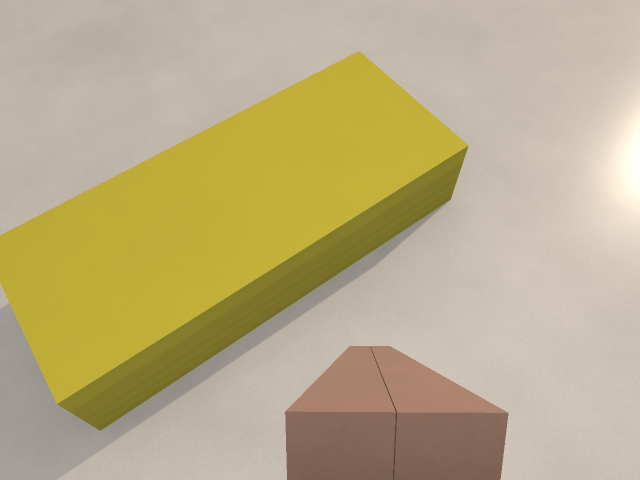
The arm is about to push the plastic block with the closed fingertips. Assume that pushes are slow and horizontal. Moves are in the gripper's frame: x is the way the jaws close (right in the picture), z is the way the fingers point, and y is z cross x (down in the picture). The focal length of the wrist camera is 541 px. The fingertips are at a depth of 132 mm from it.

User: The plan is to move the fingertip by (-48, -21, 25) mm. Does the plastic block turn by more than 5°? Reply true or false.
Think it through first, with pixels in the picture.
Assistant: The push goes from (368, 371) to (190, 255).
In the picture, it goes mostly left.
The center of mass is at (244, 219). Projected to the push's height, it's at (240, 201).
The push's line passes below the center of mass.
Pushing left, below the center of mass, turns it clockwise.
Answer: true

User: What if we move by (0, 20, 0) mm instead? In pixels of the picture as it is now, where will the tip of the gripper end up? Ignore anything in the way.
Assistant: (367, 439)

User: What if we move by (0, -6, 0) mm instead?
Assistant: (369, 349)
